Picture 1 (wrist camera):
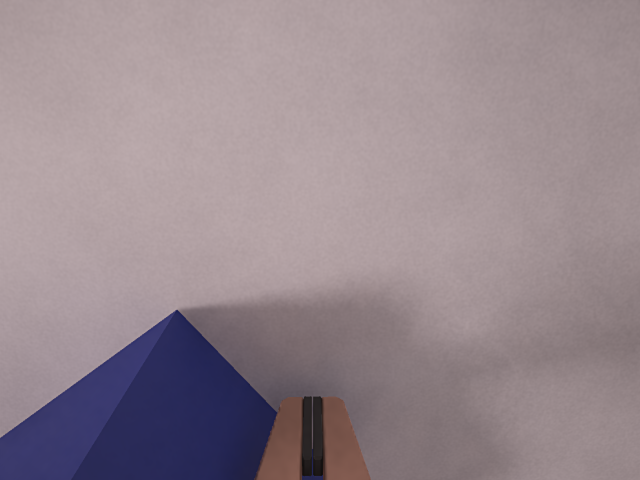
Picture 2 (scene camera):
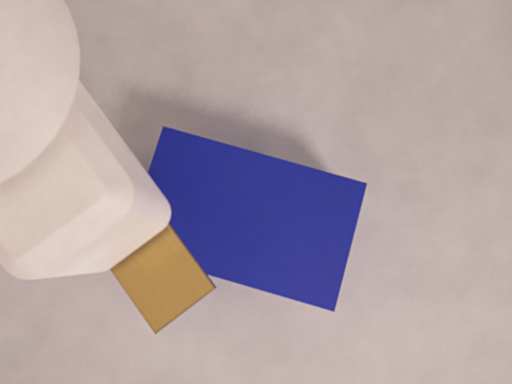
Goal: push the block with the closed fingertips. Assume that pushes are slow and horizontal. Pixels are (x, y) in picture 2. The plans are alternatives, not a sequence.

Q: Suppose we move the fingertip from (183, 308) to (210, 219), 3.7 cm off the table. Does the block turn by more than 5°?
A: Yes

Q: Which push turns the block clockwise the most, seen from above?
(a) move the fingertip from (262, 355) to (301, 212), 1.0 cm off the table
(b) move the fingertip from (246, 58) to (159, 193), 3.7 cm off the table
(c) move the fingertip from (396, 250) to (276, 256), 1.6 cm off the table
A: (c)

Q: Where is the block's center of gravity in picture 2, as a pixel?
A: (247, 220)

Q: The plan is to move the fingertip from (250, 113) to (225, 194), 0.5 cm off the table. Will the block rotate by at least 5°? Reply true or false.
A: true

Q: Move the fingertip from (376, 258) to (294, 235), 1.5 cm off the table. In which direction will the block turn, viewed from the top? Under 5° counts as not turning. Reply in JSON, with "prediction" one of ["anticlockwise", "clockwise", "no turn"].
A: {"prediction": "no turn"}

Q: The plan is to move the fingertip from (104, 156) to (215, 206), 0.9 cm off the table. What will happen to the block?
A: It slides along with almost no turn.
